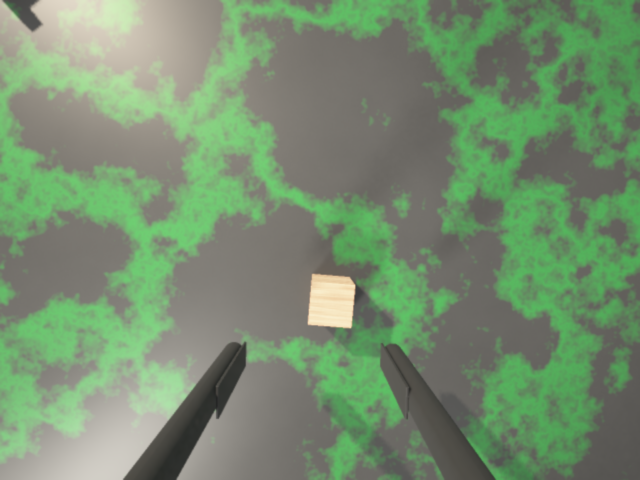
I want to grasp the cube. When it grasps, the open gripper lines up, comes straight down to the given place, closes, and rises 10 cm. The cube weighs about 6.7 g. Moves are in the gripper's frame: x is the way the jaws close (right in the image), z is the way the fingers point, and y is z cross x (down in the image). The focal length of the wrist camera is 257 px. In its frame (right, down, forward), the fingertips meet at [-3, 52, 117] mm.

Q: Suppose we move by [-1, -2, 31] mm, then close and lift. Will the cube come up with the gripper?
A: No

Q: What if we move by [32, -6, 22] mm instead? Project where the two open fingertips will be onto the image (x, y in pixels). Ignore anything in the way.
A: [316, 324] and [428, 325]

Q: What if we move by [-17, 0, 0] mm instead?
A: [208, 353] and [343, 354]
